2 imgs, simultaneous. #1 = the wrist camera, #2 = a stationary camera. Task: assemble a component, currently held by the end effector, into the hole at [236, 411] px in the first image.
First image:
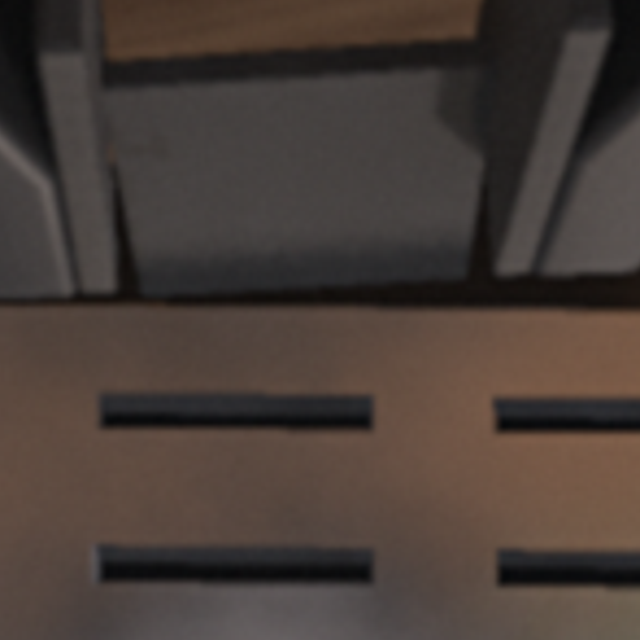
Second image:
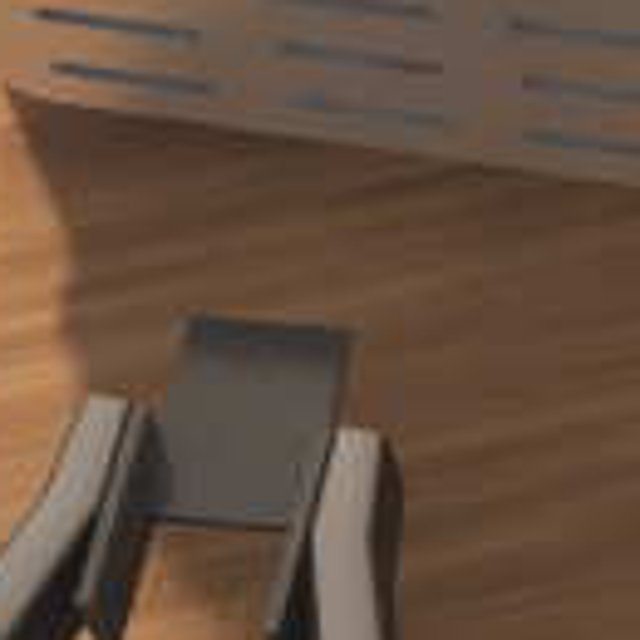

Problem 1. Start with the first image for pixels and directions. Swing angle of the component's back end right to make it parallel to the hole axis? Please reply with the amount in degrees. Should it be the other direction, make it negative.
2
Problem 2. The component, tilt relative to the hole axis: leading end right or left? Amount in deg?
Right, 2°
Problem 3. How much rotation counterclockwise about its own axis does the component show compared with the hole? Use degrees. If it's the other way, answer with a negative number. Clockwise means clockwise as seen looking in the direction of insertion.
3
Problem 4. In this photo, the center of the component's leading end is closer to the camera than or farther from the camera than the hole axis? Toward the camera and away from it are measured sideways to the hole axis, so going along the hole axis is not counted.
Closer
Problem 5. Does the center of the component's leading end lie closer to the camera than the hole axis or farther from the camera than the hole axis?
Closer
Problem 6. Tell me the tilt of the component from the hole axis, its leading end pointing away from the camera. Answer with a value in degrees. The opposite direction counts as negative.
0
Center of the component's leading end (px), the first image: [303, 274]
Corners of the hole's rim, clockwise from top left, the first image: [98, 391], [373, 394], [374, 431], [97, 428]
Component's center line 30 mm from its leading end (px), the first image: [299, 78]
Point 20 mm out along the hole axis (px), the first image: [236, 332]
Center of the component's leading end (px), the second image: [272, 324]
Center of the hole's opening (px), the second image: [370, 112]
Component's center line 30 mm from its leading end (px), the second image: [228, 512]
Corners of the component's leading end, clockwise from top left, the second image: [189, 313], [352, 328], [354, 335], [192, 320]
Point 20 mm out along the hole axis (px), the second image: [338, 228]
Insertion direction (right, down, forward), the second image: [0.23, -0.83, 0.50]
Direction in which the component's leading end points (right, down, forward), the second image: [0.19, -0.84, 0.51]
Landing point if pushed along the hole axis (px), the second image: [335, 98]
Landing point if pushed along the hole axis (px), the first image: [289, 438]
